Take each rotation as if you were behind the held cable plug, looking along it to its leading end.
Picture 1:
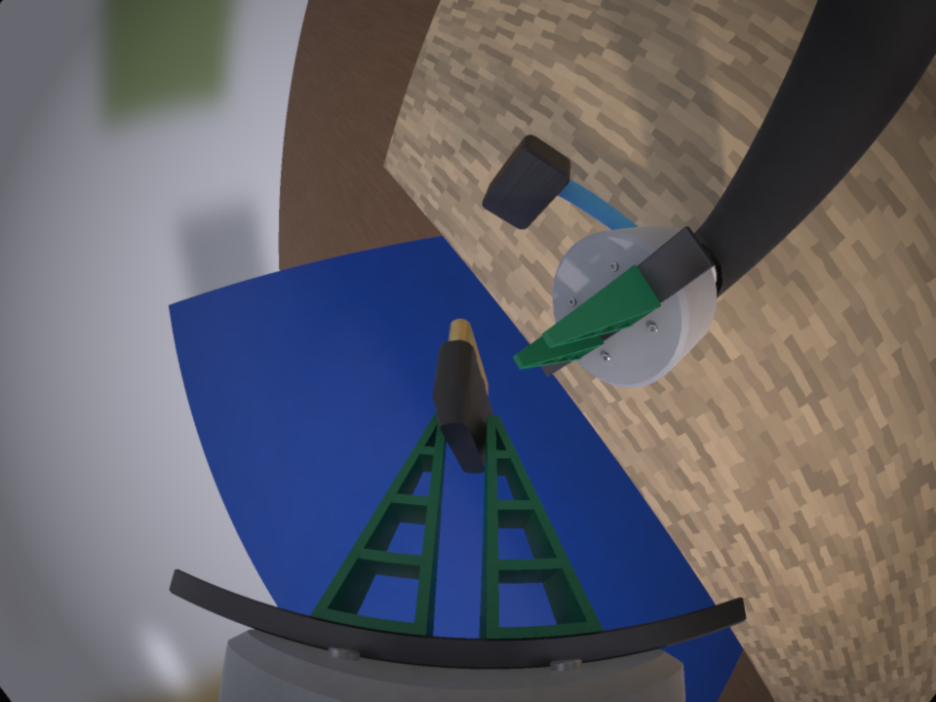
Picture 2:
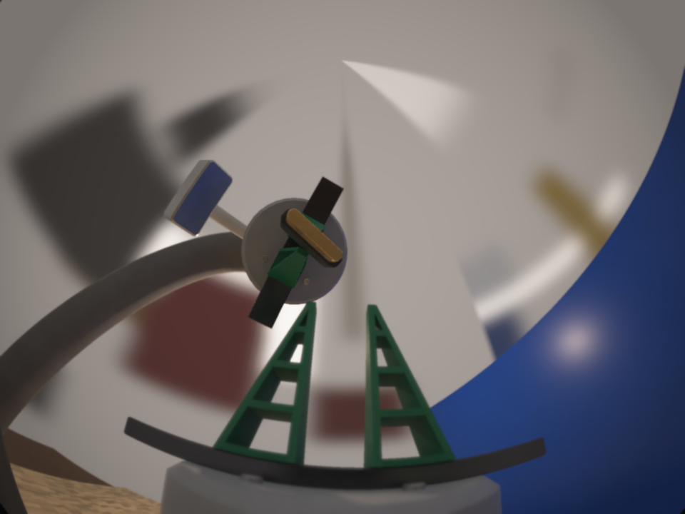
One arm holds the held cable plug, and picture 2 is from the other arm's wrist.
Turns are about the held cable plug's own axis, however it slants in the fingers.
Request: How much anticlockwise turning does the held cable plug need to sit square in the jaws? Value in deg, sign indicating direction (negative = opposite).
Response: -14
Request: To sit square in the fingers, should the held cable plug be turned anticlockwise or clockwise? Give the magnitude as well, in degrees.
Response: Clockwise, 14°
